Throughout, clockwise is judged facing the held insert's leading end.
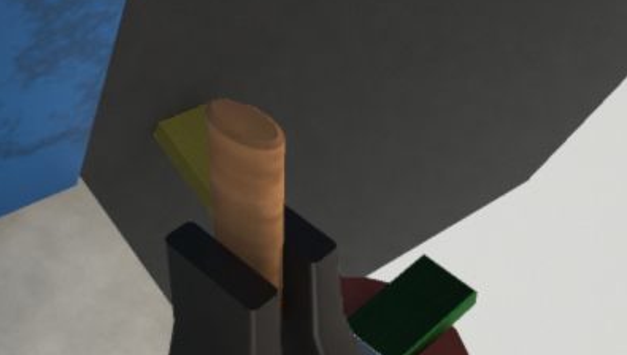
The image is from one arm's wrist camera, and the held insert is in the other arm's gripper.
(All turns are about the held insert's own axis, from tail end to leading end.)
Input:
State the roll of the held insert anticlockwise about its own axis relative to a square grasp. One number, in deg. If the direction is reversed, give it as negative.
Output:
8.4
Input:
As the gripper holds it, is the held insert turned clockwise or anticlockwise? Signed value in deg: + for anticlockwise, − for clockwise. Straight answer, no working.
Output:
8.4
